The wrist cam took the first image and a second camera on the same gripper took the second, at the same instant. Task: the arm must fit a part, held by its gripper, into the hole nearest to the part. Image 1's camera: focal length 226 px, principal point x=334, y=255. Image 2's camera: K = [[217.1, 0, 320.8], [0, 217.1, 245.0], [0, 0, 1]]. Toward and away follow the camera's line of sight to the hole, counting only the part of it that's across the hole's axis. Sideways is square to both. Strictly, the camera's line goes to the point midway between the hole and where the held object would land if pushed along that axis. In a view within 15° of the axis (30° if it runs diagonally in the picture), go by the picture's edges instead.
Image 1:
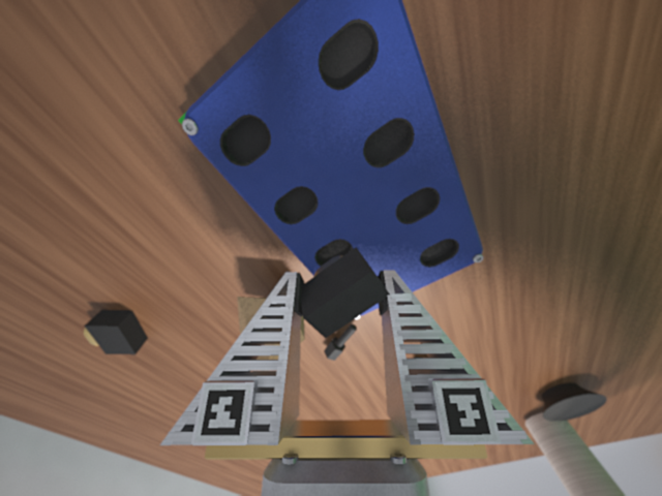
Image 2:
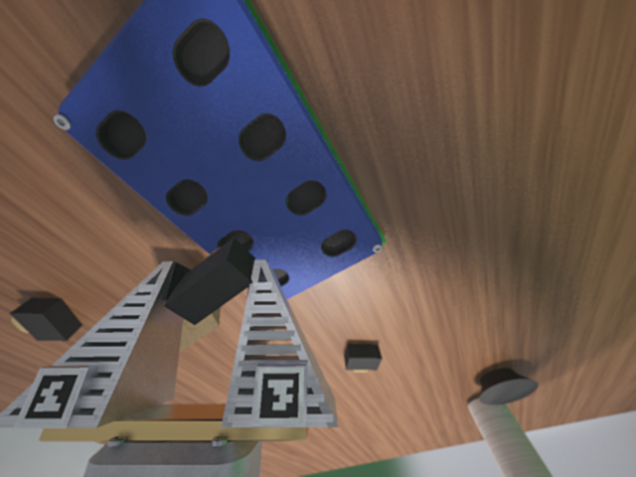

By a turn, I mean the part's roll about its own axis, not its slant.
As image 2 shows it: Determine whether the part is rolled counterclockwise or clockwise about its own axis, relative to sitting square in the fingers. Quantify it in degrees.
Counterclockwise, 32°

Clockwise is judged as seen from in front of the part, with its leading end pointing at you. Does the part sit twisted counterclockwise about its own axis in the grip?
No

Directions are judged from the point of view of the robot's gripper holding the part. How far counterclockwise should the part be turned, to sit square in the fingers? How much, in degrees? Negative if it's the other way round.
-32
